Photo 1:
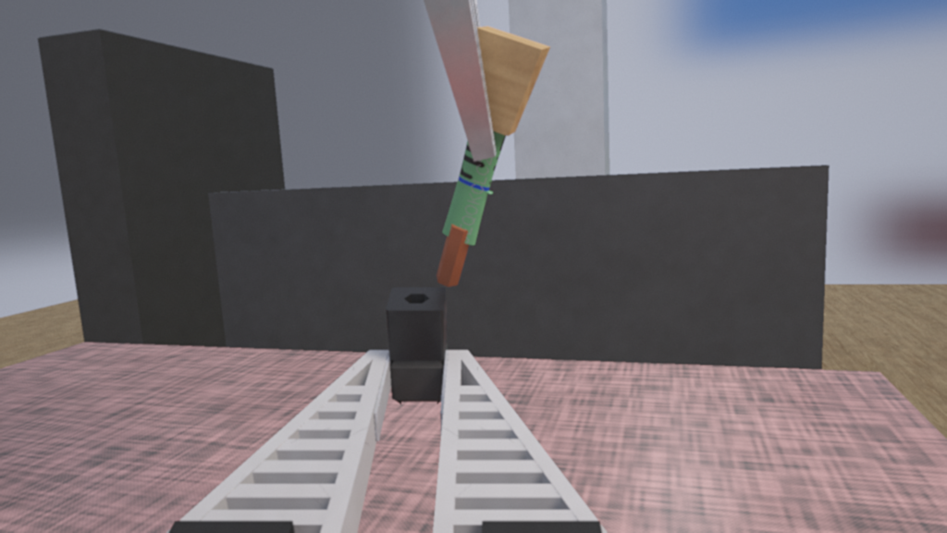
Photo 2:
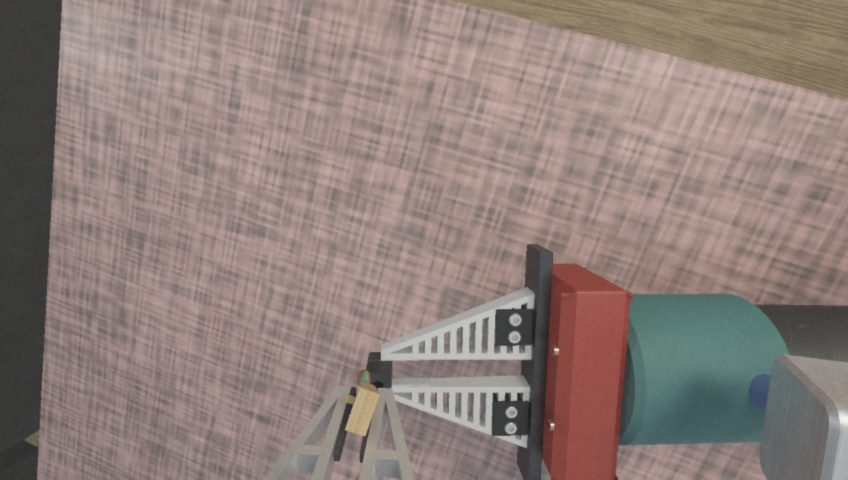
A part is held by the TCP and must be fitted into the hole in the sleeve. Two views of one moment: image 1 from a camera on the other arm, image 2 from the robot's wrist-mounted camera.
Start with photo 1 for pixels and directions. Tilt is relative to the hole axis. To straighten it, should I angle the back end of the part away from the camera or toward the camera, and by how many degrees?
Away from the camera, 6 degrees
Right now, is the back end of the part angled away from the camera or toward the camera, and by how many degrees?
Toward the camera, 6 degrees
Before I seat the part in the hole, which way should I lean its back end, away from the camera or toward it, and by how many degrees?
Away from the camera, by 6 degrees.
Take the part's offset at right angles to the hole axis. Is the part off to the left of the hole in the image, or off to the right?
It's off to the right.
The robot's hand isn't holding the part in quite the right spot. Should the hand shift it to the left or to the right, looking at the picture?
It should shift it to the left.
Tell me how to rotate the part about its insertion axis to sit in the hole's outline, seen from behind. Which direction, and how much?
Counterclockwise, 20 degrees
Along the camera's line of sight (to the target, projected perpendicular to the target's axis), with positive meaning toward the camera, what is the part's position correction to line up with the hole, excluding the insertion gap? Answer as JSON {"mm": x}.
{"mm": 5.1}
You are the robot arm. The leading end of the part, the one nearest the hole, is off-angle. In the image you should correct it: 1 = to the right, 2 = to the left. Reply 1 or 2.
1
